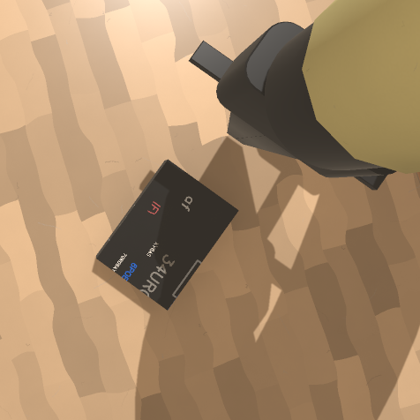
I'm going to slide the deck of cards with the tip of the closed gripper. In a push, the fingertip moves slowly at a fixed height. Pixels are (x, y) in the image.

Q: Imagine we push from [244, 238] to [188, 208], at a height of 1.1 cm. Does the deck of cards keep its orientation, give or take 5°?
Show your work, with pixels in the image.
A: In the image, it goes mostly left.
The center of mass is at [165, 233].
The push's line passes above the center of mass.
Pushing left, above the center of mass, turns it counterclockwise.
Answer: No.
